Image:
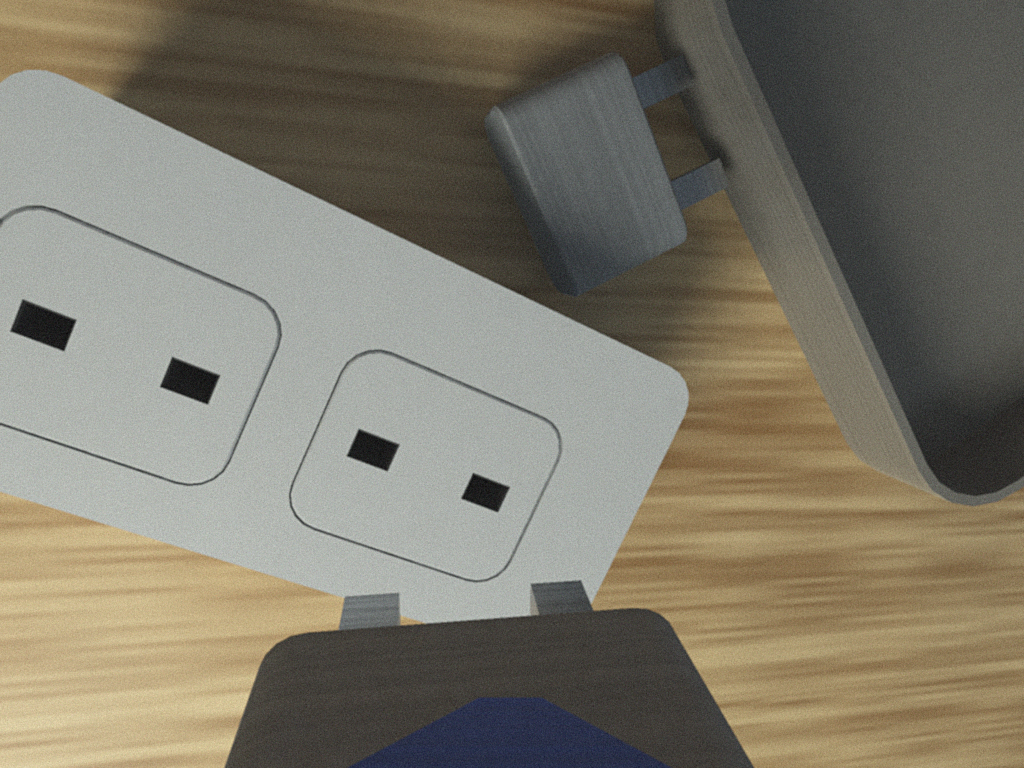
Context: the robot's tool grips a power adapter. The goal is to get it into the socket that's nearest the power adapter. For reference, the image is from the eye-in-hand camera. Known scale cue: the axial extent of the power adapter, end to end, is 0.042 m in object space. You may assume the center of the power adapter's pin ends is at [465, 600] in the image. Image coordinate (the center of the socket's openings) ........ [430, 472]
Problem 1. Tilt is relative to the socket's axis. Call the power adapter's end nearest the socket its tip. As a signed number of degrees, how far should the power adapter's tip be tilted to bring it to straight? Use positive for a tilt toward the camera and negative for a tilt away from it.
-4°
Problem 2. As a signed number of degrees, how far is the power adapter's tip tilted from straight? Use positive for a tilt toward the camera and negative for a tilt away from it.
+4°
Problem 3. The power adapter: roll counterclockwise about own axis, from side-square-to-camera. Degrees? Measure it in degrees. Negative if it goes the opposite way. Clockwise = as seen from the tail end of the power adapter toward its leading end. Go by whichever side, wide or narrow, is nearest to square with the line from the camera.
-5
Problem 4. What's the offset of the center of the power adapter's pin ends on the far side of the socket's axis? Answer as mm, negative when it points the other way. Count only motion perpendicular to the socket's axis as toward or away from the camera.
+2.9
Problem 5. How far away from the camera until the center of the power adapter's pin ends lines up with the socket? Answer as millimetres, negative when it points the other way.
-2.9
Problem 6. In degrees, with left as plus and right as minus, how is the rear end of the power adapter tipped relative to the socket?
+5°
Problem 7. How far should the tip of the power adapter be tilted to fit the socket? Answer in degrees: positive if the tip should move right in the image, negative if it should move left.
-5°
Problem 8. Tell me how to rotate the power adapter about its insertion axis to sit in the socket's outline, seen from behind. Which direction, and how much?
Clockwise, 26 degrees
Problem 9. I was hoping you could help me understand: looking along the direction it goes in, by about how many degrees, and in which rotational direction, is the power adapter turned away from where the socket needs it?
26° counterclockwise
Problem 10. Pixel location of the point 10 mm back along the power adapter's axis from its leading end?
[471, 655]
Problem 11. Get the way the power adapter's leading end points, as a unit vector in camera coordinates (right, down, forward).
[-0.13, -0.28, 0.95]
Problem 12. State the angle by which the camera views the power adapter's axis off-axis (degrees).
35
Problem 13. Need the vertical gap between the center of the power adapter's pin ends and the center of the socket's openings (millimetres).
39.8
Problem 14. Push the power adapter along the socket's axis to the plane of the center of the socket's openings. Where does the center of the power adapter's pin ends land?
[434, 486]
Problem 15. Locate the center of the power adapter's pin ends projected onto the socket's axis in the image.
[460, 579]
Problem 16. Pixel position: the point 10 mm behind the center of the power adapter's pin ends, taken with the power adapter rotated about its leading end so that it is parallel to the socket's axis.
[478, 648]
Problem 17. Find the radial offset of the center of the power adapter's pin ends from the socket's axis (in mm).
2.9
